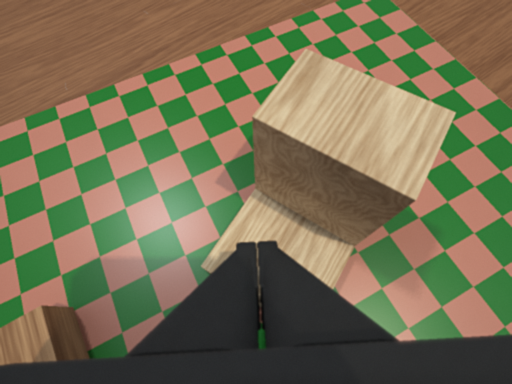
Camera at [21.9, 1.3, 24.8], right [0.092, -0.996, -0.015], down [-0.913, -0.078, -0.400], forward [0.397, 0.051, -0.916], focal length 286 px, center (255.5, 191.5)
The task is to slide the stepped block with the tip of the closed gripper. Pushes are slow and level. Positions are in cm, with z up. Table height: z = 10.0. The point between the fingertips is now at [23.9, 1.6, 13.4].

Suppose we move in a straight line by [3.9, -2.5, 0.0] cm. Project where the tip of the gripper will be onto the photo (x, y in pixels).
[321, 176]

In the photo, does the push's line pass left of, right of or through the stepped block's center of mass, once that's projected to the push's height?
Through it

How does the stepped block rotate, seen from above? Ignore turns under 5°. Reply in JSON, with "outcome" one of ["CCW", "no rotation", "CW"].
{"outcome": "no rotation"}
